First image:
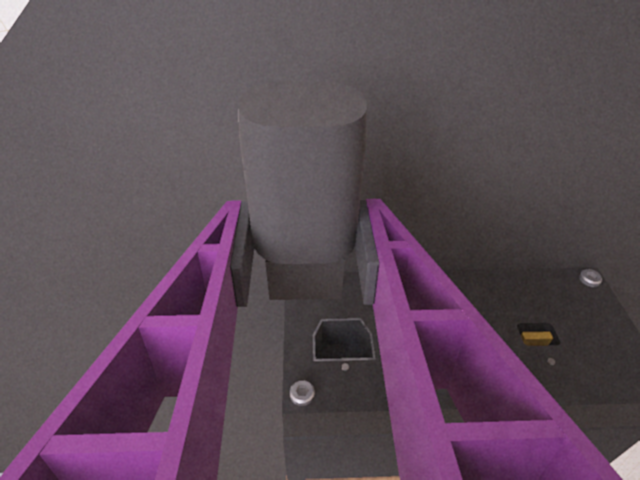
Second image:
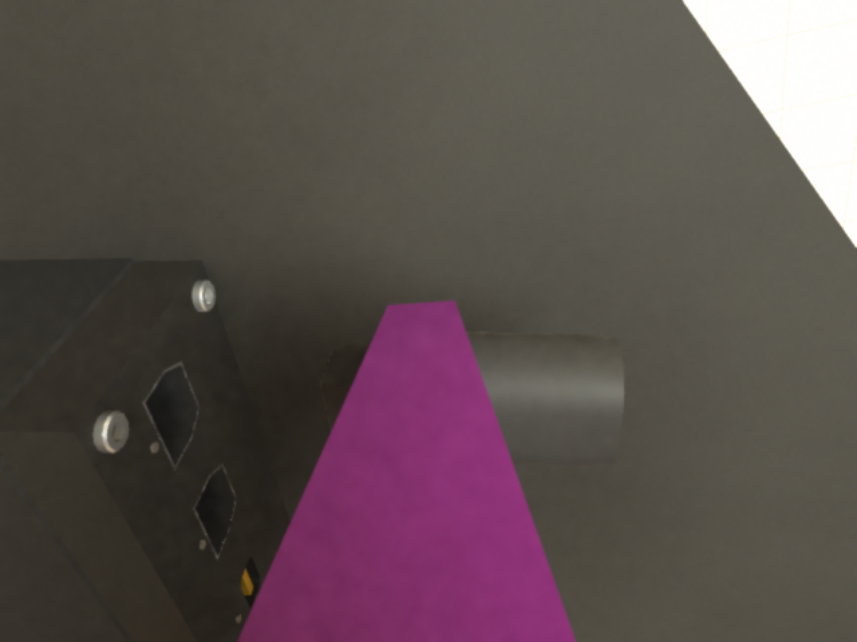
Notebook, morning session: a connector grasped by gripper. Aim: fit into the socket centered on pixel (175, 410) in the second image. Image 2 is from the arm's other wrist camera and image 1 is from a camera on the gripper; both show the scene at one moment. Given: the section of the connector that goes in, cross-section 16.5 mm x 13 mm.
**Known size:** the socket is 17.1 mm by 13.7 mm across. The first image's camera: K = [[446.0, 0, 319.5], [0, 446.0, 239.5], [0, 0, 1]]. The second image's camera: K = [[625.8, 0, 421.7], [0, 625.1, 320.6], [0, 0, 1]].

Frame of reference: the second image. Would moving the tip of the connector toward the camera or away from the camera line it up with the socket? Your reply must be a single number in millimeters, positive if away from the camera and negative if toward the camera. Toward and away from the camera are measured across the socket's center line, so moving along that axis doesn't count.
12.3
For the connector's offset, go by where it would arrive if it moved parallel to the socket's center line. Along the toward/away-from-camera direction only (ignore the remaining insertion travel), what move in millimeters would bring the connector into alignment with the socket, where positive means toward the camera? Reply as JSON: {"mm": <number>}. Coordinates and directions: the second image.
{"mm": -12.3}
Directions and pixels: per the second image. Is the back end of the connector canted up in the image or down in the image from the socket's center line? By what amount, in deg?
down, 1.0°
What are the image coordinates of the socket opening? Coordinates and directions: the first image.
[342, 338]
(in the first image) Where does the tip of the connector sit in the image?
[305, 278]
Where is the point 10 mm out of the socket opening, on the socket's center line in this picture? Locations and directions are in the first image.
[344, 319]
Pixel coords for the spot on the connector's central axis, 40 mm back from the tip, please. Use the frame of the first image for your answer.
[303, 131]
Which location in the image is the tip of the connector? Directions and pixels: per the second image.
[337, 393]
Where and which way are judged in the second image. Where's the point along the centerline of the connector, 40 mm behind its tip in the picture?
[577, 401]
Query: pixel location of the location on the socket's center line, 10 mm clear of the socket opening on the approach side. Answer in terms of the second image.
[223, 411]
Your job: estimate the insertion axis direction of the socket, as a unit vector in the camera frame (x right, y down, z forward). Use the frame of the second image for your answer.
[-0.99, 0.00, 0.13]
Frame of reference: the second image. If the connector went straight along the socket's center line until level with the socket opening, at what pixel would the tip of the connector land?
[141, 390]
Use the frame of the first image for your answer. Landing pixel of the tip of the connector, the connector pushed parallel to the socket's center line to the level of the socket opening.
[306, 357]
